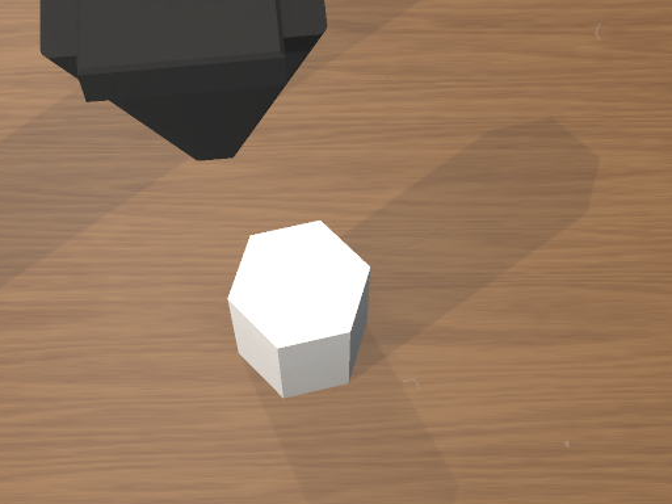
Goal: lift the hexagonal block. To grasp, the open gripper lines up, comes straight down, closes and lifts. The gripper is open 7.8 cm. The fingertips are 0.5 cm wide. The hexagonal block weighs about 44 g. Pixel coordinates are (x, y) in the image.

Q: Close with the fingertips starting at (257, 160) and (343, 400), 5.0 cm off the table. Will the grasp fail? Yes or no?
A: Yes
